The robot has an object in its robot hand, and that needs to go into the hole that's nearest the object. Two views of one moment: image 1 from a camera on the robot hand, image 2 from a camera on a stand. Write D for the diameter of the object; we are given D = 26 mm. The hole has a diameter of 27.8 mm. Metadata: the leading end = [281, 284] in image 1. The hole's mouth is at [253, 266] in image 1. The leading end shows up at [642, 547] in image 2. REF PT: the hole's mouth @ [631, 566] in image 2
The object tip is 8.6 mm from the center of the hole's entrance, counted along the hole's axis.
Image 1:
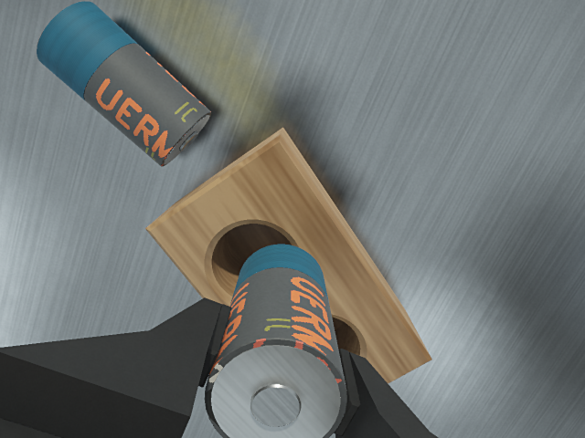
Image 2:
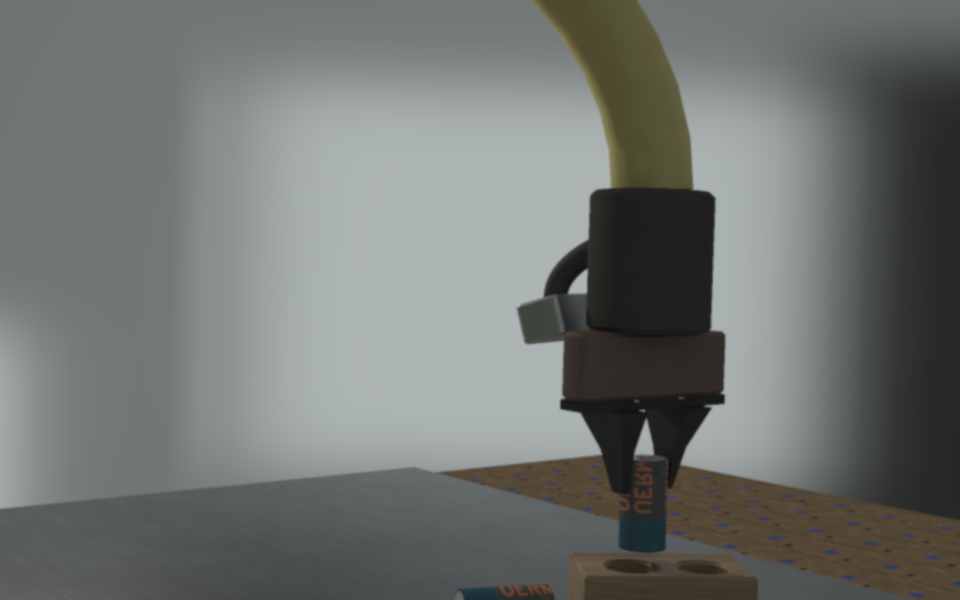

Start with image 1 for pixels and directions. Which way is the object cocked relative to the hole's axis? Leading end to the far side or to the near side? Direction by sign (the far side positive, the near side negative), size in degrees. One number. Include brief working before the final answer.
If it were straight, the object would be seen about 26° from end-on
It's seen about 25° from end-on
Its rear end leans 26 - 25 = 1° to the near side, so its leading end points to the far side
So: 1

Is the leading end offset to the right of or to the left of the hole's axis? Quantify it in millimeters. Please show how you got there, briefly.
Leading end at [281, 284], hole at [253, 266]
Gap along the axis ≈ 8.6 mm
Pushed straight in, it lands at [282, 272]
Its miss has a component of 28.8 px right
Scale that way ≈ 3.11 px/mm
Offset = 28.8 / 3.11 = 9.3 mm
So: Right, 9.3 mm

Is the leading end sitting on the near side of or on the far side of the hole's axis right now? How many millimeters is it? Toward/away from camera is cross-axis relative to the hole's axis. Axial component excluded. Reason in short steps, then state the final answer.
Image 1: leading end at [281, 284], hole at [253, 266]
Image 2: leading end at [642, 547], hole at [631, 566]
Let g be the gap along the axis, d the offset away from image 1's camera, and s the offset to the right in image 1
s ≈ 9.3 mm
In image 1 it looks 3.3 mm out along the axis: 0.4 g + 0.91 d - 0.08 s = 3.3
In image 2 it looks 10.2 mm out along the axis: 0.97 g - 0.12 d + 0.21 s = 10.2
Solving: g = 8.6 mm, d = 0.7 mm
So: Far side, 0.7 mm
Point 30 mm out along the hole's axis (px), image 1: [242, 314]
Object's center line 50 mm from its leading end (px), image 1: [275, 402]
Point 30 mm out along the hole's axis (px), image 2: [633, 511]
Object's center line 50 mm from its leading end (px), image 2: [644, 457]
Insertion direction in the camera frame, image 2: [-0.03, 1.00, 0.03]
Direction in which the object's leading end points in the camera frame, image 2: [-0.02, 1.00, 0.02]
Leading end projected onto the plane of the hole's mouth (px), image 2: [641, 563]

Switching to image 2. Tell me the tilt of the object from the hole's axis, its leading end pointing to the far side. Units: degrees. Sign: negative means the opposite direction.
-1
